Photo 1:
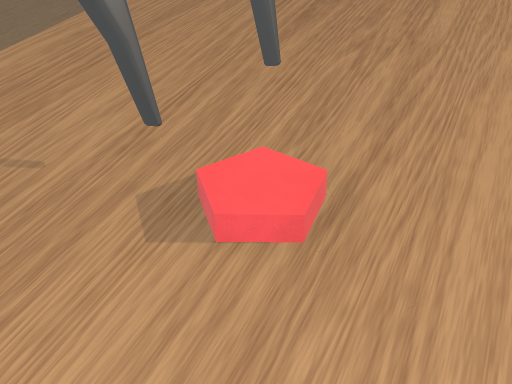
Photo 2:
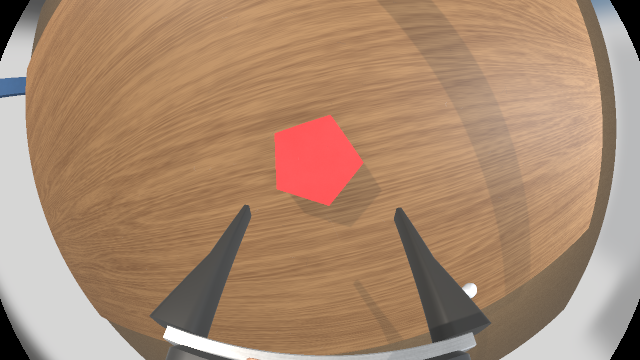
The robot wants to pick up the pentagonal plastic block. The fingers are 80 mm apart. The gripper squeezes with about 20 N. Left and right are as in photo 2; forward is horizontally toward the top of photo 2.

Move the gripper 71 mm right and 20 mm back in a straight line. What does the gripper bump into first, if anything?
Nothing
